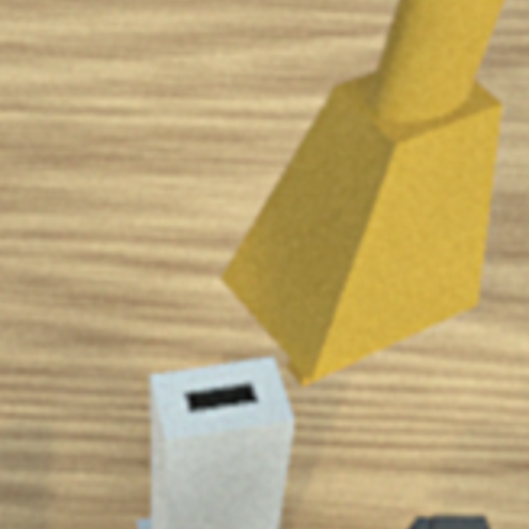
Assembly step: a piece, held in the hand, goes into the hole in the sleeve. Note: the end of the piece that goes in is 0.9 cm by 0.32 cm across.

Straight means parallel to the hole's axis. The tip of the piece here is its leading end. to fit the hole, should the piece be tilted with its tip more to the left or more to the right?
right

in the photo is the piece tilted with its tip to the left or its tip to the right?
left

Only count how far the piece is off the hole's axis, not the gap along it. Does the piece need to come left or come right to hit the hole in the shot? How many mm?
Left, 13 mm

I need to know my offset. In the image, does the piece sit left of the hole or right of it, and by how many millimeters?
Right of it, 13 mm

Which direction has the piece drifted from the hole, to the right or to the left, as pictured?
It has drifted to the right.

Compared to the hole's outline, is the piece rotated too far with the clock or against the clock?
against

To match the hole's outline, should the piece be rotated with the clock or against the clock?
with

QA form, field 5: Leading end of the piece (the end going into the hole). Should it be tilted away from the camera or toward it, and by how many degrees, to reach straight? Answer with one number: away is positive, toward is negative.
-2°

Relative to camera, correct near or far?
Far
